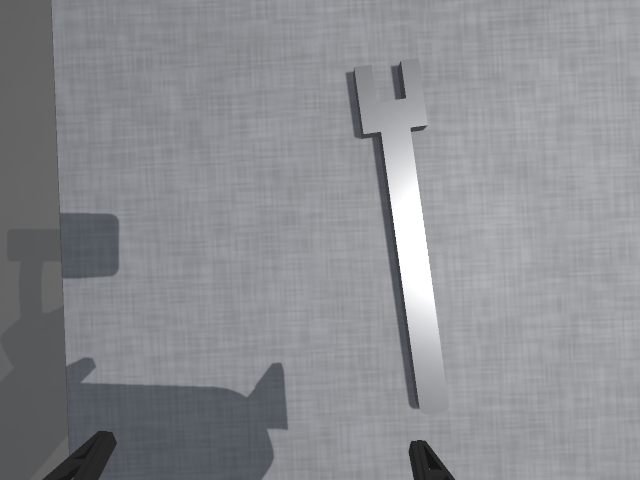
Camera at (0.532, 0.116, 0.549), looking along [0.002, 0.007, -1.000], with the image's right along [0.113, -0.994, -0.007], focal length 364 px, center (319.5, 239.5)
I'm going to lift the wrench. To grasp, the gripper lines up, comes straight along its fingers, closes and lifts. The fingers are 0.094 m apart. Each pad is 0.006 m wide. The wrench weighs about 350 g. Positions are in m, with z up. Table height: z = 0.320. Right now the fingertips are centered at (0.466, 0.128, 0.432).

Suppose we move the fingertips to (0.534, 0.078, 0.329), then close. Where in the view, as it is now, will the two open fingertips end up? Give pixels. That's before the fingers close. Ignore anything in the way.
(306, 241) and (462, 245)

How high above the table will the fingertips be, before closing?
0.009 m

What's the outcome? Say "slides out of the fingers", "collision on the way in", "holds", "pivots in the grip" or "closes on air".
holds
